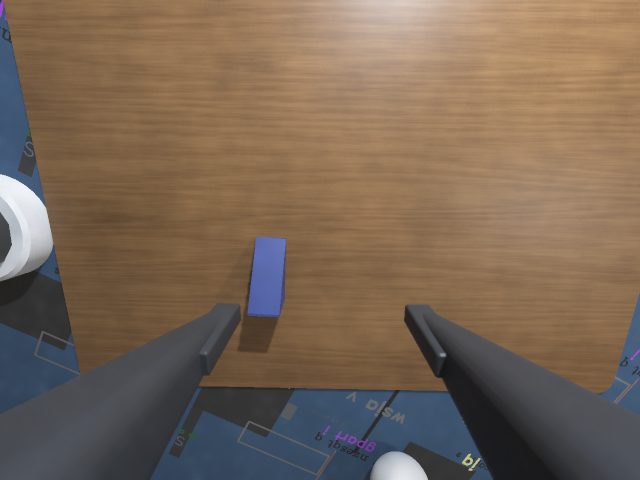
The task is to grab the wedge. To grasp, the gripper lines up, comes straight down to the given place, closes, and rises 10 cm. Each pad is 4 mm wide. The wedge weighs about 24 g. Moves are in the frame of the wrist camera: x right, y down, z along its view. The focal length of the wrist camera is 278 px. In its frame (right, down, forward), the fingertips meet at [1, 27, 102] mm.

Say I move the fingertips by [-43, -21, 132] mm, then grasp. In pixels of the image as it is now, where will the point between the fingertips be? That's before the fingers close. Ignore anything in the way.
[270, 246]

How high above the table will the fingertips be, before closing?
8 mm

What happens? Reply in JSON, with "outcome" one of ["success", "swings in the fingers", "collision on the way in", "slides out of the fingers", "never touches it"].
{"outcome": "slides out of the fingers"}
